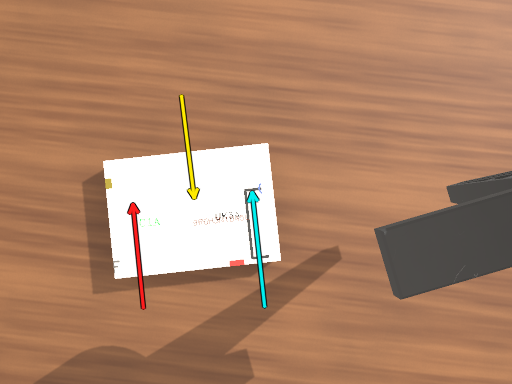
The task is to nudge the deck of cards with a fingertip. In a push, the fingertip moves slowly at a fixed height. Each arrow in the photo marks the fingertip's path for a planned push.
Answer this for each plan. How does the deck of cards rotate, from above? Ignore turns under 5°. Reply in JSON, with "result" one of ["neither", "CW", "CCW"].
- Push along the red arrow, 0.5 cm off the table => {"result": "CW"}
